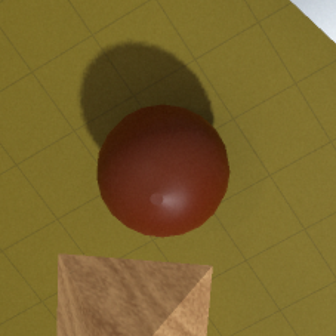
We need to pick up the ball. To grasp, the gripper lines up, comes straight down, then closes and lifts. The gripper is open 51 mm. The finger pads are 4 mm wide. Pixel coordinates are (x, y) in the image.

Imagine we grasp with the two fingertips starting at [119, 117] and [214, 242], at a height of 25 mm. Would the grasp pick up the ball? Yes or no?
Yes
